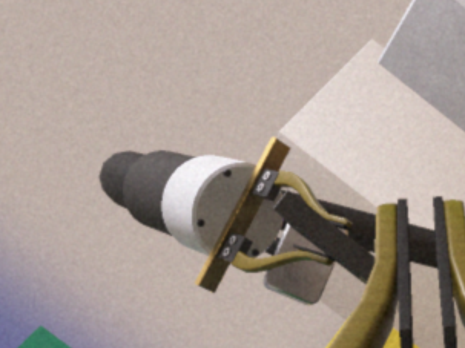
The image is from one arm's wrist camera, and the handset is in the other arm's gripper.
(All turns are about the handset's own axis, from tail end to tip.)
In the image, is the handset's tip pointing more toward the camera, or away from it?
Toward
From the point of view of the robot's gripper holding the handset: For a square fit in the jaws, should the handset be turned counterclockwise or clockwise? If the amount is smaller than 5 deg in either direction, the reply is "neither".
Clockwise
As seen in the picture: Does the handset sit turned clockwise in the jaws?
Yes
